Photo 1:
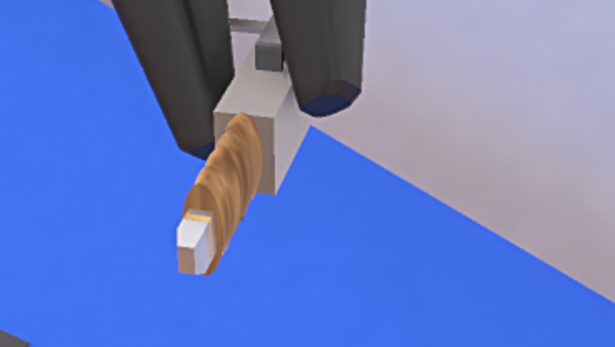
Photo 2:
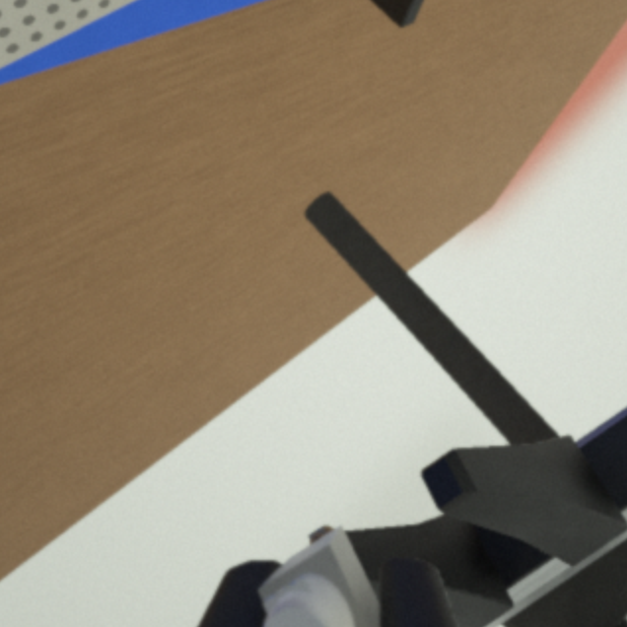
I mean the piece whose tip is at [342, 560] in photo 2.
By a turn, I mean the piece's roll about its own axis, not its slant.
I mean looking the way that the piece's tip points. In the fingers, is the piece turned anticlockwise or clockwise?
anticlockwise
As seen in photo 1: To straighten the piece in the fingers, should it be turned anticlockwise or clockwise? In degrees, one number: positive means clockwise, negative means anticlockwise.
-29.5
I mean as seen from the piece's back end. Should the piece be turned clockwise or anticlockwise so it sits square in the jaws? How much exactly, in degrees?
clockwise, 29.5°
